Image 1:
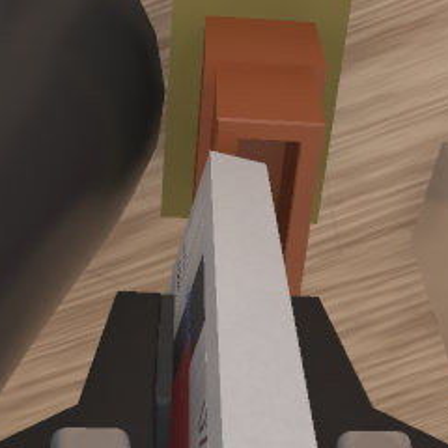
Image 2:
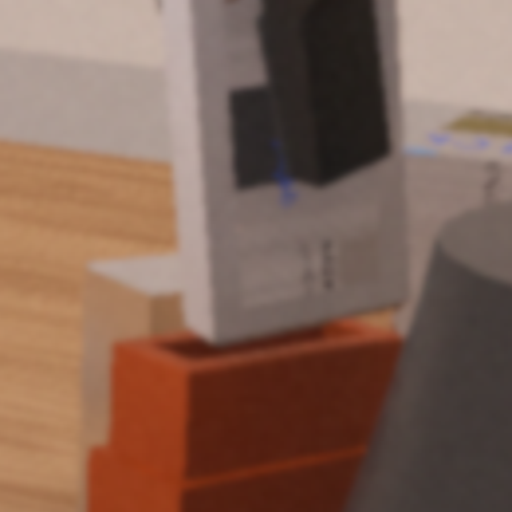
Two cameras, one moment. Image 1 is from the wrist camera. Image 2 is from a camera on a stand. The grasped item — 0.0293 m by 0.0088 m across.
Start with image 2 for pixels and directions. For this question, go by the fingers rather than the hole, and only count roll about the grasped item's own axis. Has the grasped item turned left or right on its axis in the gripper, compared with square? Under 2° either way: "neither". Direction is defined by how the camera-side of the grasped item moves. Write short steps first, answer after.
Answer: Across its tip, its midline runs from (207, 340) to (388, 301)
Square in the fingers, that would run from (219, 345) to (376, 296)
So it's rolled about 12° left
So: left
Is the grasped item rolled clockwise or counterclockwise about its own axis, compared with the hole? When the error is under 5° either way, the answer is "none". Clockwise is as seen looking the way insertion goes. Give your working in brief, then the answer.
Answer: Across its tip, its midline runs from (207, 340) to (388, 301)
Matched to the hole, that would run from (219, 345) to (376, 296)
So it's rolled about 12° clockwise
So: clockwise
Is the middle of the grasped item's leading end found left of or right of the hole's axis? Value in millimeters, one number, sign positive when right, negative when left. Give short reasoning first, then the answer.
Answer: Tip at (299, 320), hole at (260, 338)
Gap along the axis ≈ 4.3 mm
Pushed straight in, it lands at (297, 351)
Its miss has a component of 37.6 px right
Scale that way ≈ 7.42 px/mm
Offset = 37.6 / 7.42 = 5.1 mm
So: 5.1
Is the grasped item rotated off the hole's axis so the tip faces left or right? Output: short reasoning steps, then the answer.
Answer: Tip at (299, 320)
10 mm back along its center line: (295, 248)
If it were straight, that would be at (303, 247)
The difference has a component of 8.0 px left
At about 7.58 px/mm, that's 8.0 / 7.58 = 1.1 mm
Its tail end leans asin(1.1 / 10) = 6° that way, so its tip points right
So: right
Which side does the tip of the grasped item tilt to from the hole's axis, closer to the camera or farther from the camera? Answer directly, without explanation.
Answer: farther
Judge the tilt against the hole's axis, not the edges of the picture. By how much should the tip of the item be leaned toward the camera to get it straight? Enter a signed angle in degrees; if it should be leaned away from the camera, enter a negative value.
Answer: 4°
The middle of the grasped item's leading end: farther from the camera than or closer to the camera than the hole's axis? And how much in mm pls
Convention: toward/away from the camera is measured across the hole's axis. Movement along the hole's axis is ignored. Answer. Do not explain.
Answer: 6.2 mm closer
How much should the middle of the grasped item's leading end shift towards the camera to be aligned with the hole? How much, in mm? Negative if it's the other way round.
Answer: -6.2
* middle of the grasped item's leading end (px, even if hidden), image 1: (211, 235)
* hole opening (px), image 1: (260, 219)
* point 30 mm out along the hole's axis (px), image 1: (273, 372)
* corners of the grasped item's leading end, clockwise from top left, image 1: (215, 155), (256, 165), (207, 309), (168, 301)
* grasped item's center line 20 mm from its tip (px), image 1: (214, 320)
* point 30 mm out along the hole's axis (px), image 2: (271, 119)
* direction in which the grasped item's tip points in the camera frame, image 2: [0.04, 0.93, 0.36]
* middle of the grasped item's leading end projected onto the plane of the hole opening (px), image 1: (211, 217)
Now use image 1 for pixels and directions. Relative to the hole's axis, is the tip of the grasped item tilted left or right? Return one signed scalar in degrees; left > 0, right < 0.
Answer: 2
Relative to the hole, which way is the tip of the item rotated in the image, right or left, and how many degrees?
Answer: Left, 2 degrees
